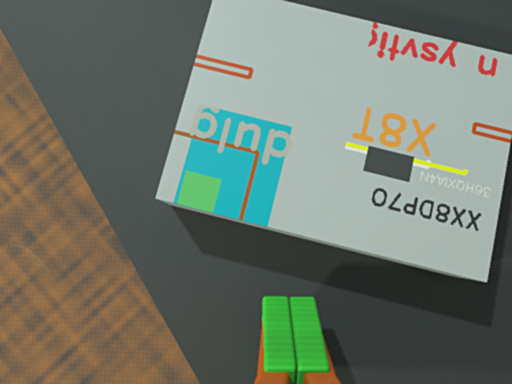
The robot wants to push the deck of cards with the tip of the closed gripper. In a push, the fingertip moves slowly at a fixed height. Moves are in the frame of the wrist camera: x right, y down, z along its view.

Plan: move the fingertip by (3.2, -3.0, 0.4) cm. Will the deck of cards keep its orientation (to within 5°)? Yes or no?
No

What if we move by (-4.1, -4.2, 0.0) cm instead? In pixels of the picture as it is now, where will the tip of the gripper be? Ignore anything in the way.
(143, 186)
